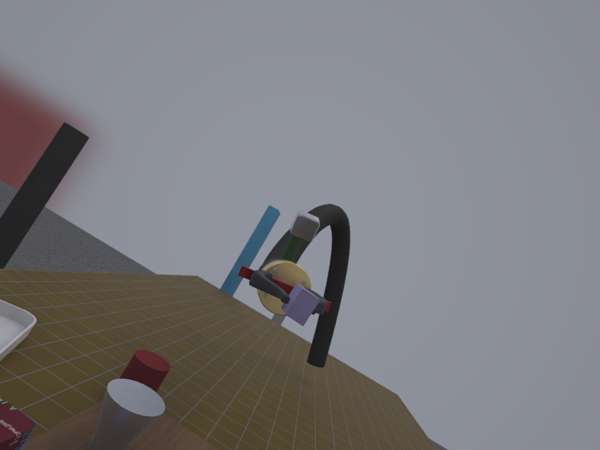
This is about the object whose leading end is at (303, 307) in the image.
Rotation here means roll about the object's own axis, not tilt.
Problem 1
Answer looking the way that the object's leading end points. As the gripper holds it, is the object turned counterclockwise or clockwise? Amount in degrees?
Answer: 11° counterclockwise
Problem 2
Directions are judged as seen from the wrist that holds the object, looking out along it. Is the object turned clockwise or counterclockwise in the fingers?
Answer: counterclockwise
